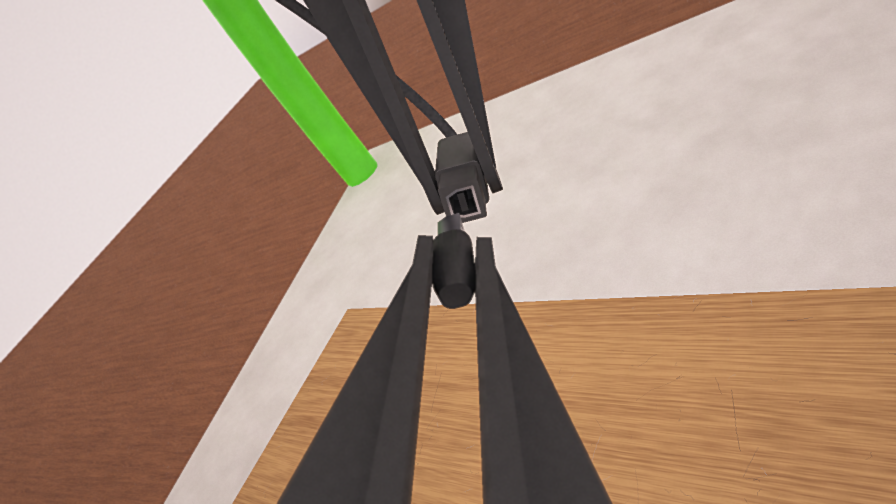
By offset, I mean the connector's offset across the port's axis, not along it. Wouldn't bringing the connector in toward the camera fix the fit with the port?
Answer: Yes

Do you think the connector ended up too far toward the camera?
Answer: No

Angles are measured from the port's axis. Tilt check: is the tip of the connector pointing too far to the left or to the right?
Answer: left

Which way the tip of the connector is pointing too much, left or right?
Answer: It points too much to the left.

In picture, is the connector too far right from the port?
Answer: No
